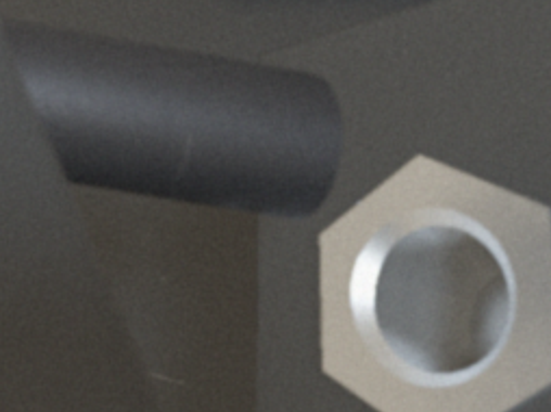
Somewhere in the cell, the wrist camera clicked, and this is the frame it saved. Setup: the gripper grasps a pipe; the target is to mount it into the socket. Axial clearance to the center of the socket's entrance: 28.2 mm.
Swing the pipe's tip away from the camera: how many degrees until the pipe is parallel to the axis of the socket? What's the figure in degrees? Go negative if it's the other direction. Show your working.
If it were straight, the pipe would be seen about 43° from end-on
It's seen about 60° from end-on
Its back end leans 60 - 43 = 17° away from the camera, so its tip points toward the camera
Answer: +17
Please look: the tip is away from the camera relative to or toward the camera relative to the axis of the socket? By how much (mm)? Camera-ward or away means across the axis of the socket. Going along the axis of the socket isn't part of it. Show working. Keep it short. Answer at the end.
Tip at [299, 145], socket at [428, 294]
Gap along the axis ≈ 28.2 mm
Pushed straight in, it lands at [431, 199]
Its miss has a component of 27.7 px away from the camera
Scale that way ≈ 6.48 px/mm
Offset = 27.7 / 6.48 = 4.3 mm
Answer: Away, 4.3 mm
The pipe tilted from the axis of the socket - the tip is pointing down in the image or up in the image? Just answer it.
Up
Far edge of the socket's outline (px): [368, 268]
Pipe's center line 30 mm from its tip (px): [89, 108]
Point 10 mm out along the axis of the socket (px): [381, 278]
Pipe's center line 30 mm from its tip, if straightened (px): [132, 77]
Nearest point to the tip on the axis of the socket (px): [290, 246]
